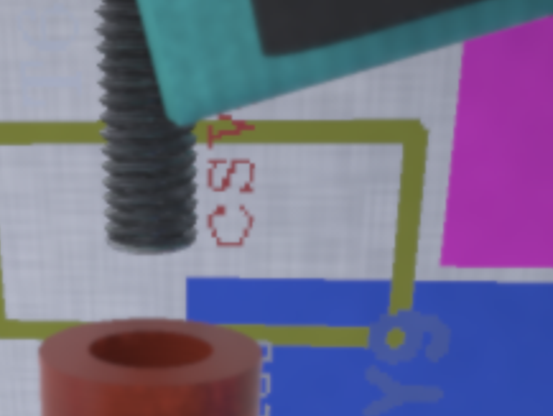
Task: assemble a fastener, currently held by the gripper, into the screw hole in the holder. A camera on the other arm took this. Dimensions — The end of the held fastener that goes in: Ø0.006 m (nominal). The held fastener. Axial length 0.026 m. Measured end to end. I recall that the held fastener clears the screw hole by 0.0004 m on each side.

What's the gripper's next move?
Swing the fastener's tail end 5.7° away from the camera, pivoting on its tip. Shift the fastener 13.4 mm towards the camera. Then push it straight in.

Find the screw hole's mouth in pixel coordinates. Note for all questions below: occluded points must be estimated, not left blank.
(150, 348)

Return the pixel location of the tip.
(151, 241)

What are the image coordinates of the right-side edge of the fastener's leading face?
(197, 240)

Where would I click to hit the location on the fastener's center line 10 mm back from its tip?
(147, 74)

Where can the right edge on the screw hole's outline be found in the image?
(213, 349)

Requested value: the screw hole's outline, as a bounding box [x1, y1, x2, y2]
[87, 330, 213, 368]

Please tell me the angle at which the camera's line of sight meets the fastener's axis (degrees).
72.5°

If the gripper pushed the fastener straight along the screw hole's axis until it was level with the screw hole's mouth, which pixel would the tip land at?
(150, 286)

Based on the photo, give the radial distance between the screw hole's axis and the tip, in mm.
13.4 mm
